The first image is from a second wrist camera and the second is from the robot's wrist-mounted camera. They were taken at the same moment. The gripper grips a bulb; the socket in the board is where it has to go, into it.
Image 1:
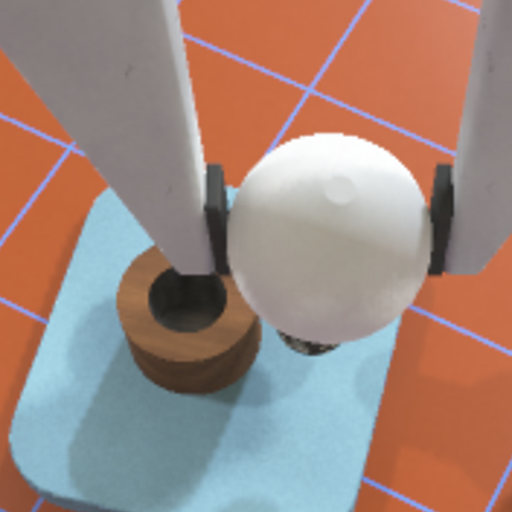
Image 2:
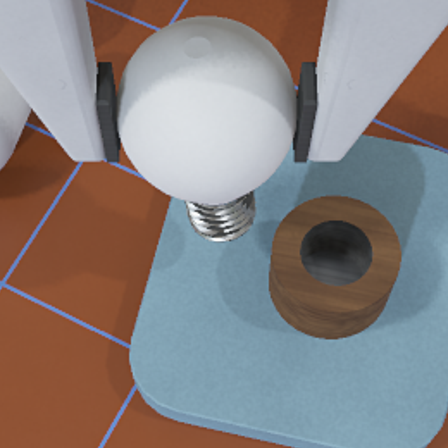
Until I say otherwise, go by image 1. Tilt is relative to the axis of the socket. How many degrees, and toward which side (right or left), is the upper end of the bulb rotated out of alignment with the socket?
4° to the right

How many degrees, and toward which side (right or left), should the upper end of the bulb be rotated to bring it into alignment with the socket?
4° to the left

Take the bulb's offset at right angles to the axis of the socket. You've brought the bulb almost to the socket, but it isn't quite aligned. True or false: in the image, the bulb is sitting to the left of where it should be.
False

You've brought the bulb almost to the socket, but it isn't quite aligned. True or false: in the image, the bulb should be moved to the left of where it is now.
True

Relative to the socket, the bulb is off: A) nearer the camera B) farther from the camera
A

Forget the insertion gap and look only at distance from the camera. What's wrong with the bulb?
Too close to the camera.

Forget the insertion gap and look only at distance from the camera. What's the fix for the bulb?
Move it away from the camera.

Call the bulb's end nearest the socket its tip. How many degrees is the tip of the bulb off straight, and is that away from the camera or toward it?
6°, away from the camera

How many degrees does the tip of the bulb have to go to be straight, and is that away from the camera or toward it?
6°, toward the camera
